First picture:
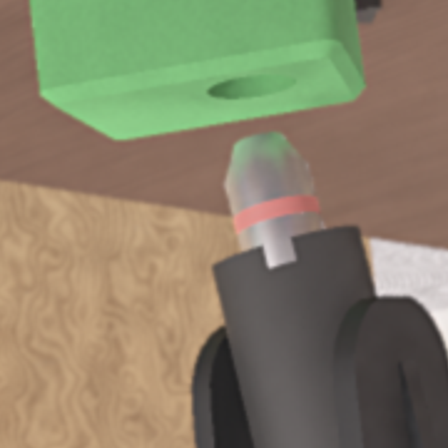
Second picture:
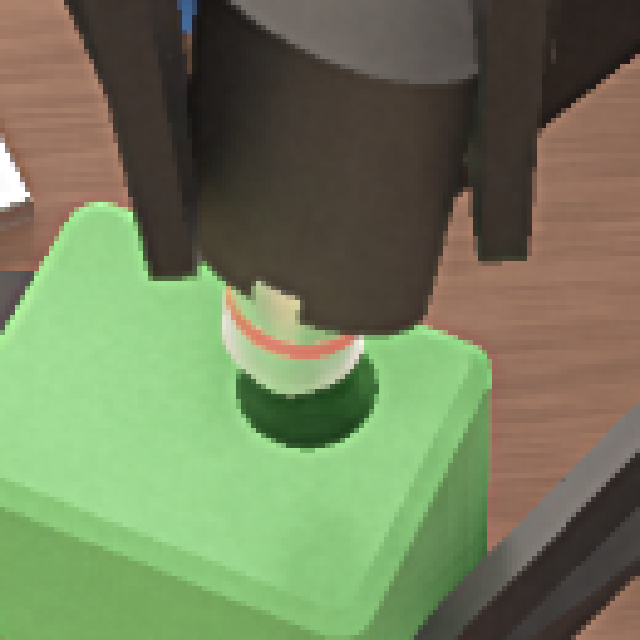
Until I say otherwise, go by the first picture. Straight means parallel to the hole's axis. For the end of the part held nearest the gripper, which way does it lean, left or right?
right
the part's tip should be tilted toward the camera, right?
yes
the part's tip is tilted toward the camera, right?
no
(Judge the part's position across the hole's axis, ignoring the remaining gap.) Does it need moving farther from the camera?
No.
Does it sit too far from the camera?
Yes.
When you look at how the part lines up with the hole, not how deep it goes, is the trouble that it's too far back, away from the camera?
Yes
